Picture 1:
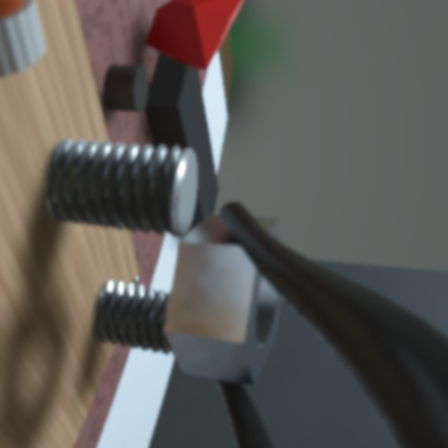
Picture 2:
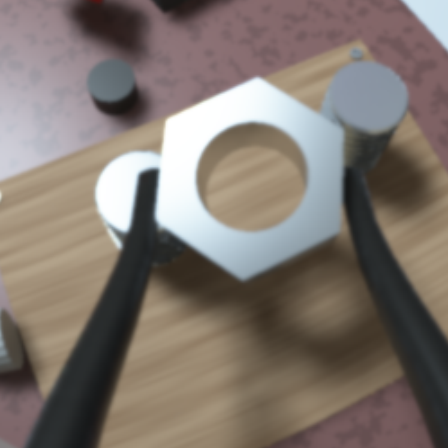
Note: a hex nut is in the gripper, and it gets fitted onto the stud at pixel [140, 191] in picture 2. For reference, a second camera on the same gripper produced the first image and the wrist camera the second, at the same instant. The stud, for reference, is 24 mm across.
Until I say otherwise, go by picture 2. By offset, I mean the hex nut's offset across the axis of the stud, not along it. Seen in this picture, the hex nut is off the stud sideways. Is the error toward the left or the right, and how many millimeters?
Toward the right, 28.4 mm
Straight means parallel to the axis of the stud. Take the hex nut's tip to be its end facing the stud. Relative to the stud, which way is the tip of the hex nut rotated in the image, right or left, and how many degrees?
Right, 7 degrees
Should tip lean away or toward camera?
toward
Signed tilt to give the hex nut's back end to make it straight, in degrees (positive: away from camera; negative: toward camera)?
+7°
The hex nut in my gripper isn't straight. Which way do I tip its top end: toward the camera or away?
Away from the camera.
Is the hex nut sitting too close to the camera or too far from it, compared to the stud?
Too close
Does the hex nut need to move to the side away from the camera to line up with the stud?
Yes
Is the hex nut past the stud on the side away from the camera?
No
